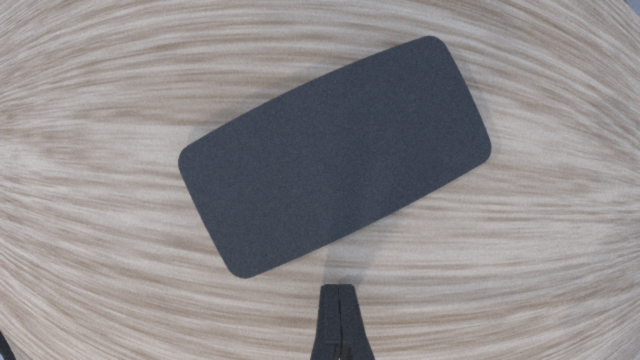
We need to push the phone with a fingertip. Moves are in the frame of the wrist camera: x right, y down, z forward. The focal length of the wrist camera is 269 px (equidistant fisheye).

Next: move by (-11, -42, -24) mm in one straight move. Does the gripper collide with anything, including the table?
No.

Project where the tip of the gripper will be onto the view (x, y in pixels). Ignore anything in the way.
(310, 215)

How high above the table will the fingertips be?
26 mm
